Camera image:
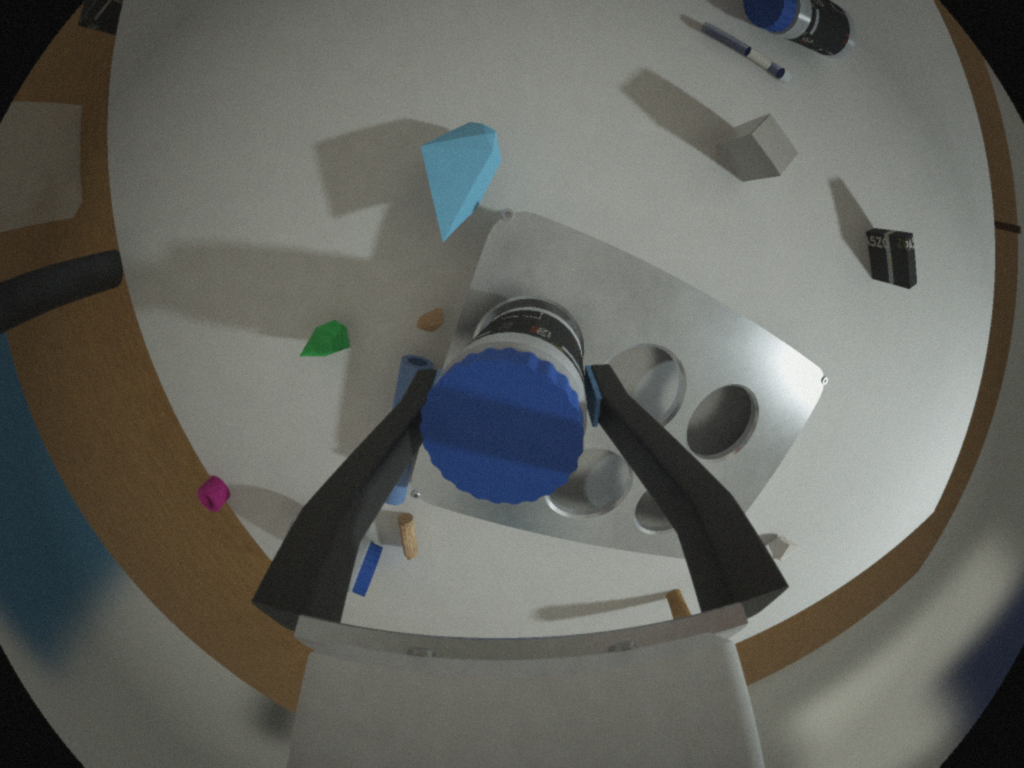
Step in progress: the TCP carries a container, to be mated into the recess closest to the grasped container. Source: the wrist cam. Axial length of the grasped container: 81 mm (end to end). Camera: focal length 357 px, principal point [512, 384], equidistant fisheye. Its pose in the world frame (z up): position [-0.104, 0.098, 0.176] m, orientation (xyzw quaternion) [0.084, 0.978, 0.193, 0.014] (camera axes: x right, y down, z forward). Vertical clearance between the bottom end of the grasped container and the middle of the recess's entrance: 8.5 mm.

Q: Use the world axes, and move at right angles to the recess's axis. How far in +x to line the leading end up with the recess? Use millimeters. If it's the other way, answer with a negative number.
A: -0.1
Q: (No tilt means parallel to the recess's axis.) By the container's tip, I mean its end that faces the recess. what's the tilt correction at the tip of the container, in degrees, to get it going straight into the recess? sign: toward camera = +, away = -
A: +2°
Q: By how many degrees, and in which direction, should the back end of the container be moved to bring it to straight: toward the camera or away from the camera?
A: 2°, away from the camera
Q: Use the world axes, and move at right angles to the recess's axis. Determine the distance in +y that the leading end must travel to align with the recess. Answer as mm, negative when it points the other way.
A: -1.0
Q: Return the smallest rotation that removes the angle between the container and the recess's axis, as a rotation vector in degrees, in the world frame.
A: [-2, -9, 0]
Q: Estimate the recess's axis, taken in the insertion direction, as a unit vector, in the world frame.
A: [0.00, 0.00, -1.00]
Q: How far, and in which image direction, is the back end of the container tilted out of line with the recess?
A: 9° to the left
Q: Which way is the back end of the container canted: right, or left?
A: It's canted left.
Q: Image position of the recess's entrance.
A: [528, 351]
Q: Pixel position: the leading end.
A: [529, 358]
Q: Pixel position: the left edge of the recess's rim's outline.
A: [476, 360]
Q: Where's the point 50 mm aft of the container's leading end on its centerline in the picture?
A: [514, 398]
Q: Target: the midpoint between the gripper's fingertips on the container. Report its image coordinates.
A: [514, 381]
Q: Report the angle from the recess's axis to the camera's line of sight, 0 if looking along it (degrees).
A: 17°
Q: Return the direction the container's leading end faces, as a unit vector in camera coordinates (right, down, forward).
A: [0.16, -0.37, 0.92]
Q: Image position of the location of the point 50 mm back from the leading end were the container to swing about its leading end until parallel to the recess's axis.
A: [535, 399]
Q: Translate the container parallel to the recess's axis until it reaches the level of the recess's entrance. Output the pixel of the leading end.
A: [528, 353]
